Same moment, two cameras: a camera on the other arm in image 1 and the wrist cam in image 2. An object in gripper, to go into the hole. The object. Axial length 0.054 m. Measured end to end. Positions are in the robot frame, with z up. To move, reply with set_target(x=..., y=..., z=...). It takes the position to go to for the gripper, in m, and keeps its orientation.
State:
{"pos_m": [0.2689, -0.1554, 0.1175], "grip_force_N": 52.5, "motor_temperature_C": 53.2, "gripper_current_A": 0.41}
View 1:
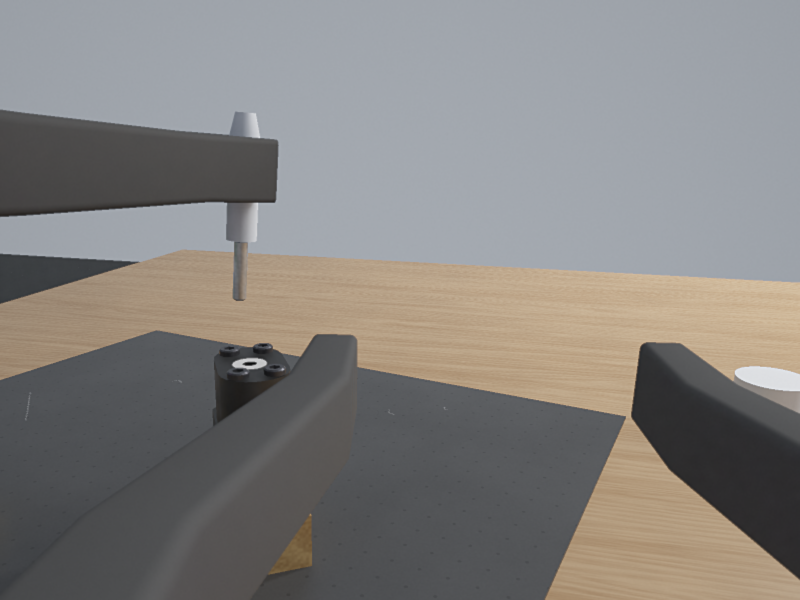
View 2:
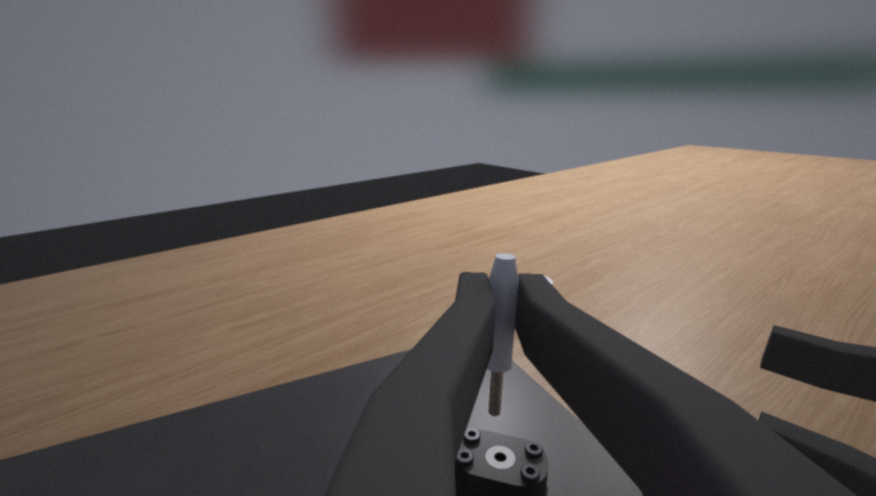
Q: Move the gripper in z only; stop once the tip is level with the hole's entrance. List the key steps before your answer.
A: Now at [0.2689, -0.1554, 0.1175]
Move by [0.0000, 0.0000, -0.0194]
x: 0.2689 + 0.0000 = 0.2689
y: -0.1554 + 0.0000 = -0.1554
z: 0.1175 - 0.0194 = 0.0981
So: set_target(x=0.2689, y=-0.1554, z=0.0981)

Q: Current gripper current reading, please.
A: 0.41 A

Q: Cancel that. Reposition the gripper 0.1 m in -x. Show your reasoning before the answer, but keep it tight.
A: Now at [0.2689, -0.1554, 0.1175]
Move by [-0.1000, 0.0000, 0.0000]
x: 0.2689 - 0.1000 = 0.1689
y: -0.1554 + 0.0000 = -0.1554
z: 0.1175 + 0.0000 = 0.1175
So: set_target(x=0.1689, y=-0.1554, z=0.1175)
